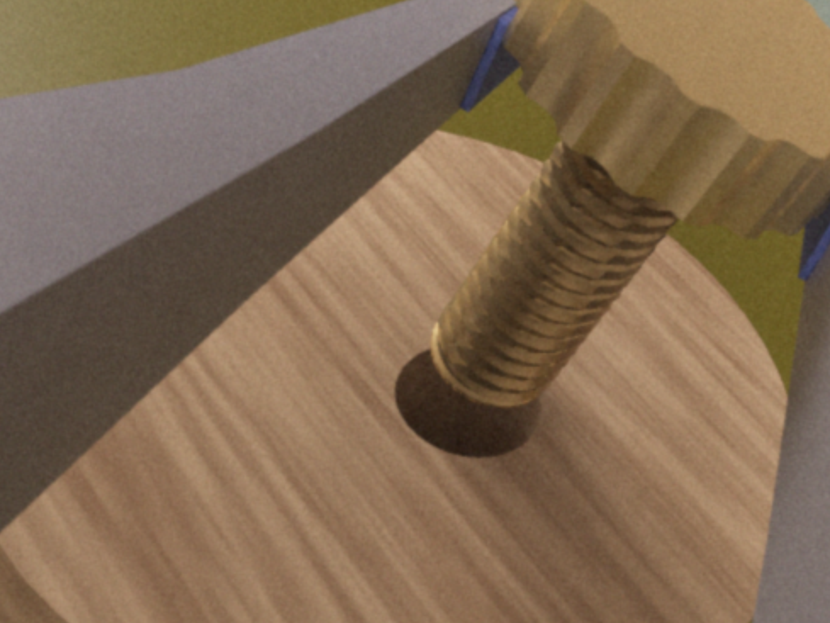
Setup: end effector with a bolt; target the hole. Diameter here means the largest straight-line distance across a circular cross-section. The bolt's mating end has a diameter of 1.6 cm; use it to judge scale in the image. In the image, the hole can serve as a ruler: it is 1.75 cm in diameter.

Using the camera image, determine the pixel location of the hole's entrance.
[470, 398]
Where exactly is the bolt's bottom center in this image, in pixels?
[491, 356]
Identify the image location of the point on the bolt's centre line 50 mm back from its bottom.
[707, 59]
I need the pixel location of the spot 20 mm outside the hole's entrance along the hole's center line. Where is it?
[532, 277]
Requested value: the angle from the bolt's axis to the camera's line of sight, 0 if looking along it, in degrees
44 degrees
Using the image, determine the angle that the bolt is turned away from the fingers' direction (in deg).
84 degrees
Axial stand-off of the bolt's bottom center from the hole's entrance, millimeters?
4 mm
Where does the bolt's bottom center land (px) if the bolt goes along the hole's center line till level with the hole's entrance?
[481, 376]
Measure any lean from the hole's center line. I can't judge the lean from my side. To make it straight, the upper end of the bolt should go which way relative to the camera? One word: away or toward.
away
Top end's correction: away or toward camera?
away
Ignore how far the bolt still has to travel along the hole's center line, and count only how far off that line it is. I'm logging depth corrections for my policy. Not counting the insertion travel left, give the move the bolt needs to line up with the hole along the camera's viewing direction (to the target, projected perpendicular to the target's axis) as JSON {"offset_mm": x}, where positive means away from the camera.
{"offset_mm": -4}
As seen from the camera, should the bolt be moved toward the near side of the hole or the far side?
near
